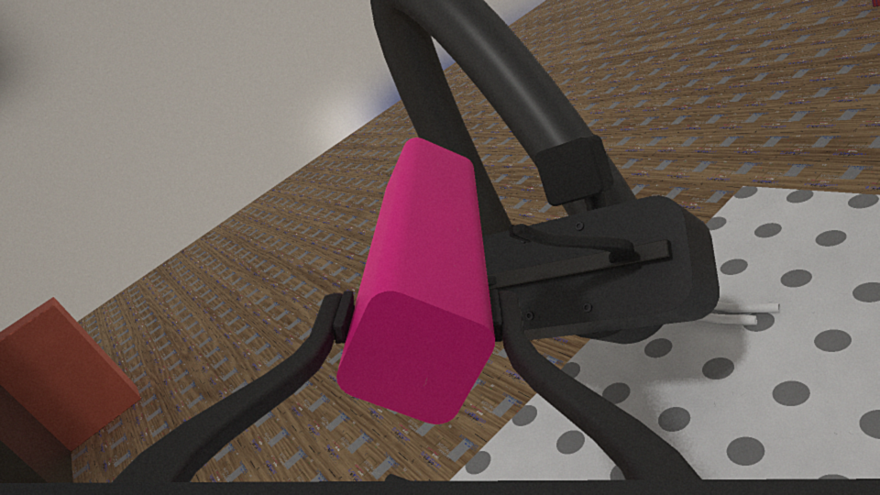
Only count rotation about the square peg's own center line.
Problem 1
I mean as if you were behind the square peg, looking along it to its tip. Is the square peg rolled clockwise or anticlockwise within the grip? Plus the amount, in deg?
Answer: 25° clockwise
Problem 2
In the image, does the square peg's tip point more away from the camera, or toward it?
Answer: Away
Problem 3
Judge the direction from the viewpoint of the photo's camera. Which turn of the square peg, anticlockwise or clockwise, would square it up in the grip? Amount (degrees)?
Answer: 25° anticlockwise
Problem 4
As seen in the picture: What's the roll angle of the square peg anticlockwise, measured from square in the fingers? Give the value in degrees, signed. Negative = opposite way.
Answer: -25
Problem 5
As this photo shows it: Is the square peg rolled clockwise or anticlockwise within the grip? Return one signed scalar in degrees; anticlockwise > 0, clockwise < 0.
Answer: -25
